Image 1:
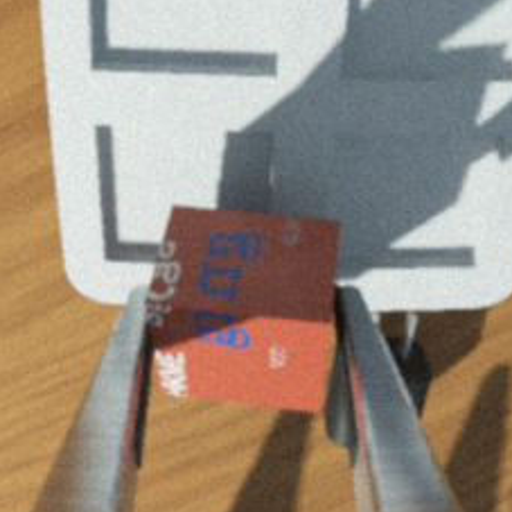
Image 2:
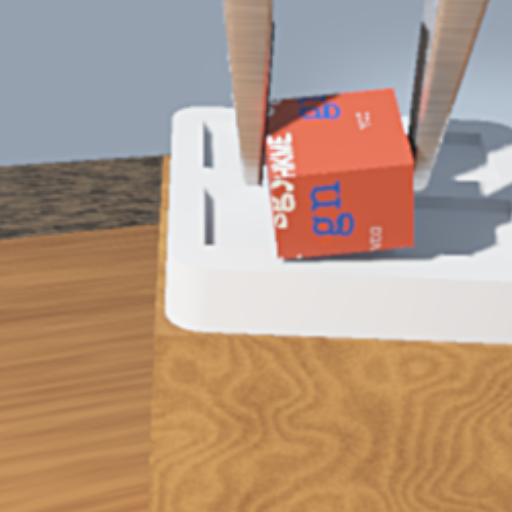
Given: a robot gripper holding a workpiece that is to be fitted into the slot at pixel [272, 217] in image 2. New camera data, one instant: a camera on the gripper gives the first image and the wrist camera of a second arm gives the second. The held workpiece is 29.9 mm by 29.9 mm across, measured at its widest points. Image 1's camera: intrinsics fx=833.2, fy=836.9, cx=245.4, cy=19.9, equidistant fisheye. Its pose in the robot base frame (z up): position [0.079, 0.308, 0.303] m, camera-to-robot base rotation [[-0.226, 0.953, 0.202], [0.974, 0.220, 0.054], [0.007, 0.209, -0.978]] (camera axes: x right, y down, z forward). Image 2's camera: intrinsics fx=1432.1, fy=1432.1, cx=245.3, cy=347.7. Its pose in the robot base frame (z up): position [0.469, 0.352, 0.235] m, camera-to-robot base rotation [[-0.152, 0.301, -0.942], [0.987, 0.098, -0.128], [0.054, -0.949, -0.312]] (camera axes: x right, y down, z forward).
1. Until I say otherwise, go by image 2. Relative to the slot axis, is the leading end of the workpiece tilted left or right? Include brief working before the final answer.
Leading end at (337, 212)
20 mm back along its center line: (334, 138)
If it were straight, that would be at (346, 129)
The difference has a component of 10.9 px left
At about 4.6 px/mm, that's 10.9 / 4.6 = 2.4 mm
Its back end leans asin(2.4 / 20) = 7° that way, so its leading end points right
=> right

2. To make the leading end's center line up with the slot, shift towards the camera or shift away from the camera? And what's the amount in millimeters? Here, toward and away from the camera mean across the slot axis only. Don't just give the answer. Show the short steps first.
Image 2: leading end at (337, 212), slot at (272, 217)
Image 1: leading end at (256, 264), slot at (183, 201)
Let g be the gap along the axis, d the offset away from image 2's camera, and s the offset to the right in image 2
s ≈ 14.8 mm
In image 2 it looks 2.2 mm out along the axis: 0.91 g + 0.42 d - 0.01 s = 2.2
In image 1 it looks 10.6 mm out along the axis: 0.6 g - 0.8 d + 0.01 s = 10.6
Solving: g = 6.4 mm, d = -8.3 mm
=> 8.3 mm away

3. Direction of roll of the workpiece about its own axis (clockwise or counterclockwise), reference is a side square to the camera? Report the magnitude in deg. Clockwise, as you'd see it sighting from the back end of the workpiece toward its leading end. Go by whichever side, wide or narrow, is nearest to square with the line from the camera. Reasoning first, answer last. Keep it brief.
Across its leading end, its midline runs from (271, 219) to (403, 205)
Square to the camera, that would run from (271, 215) to (404, 209)
So it's rolled about 5° counterclockwise
=> 5 degrees counterclockwise

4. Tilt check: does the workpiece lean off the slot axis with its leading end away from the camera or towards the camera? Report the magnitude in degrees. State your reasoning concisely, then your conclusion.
If it were straight, the workpiece would be seen about 65° from end-on
It's seen about 53° from end-on
Its back end leans 65 - 53 = 12° towards the camera, so its leading end points away from the camera
=> 12 degrees away

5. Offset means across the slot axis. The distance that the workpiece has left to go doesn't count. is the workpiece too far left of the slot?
no
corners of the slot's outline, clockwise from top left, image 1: (93, 124), (274, 131), (265, 268), (103, 261)
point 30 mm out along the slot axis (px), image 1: (172, 313)
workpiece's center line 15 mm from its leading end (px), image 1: (244, 330)
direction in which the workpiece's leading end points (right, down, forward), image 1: [0.15, -0.57, 0.81]
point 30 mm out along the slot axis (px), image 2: (282, 95)
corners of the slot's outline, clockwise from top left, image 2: (203, 185), (335, 191), (347, 251), (203, 245)
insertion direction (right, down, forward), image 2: [-0.06, 0.86, 0.51]
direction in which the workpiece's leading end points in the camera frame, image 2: [0.07, 0.74, 0.67]
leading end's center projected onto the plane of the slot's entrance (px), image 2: (335, 238)
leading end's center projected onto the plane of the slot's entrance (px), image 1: (255, 243)

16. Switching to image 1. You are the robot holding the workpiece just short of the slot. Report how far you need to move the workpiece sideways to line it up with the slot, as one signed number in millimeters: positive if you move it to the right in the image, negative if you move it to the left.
-14.0 mm

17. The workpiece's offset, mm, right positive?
14.0 mm
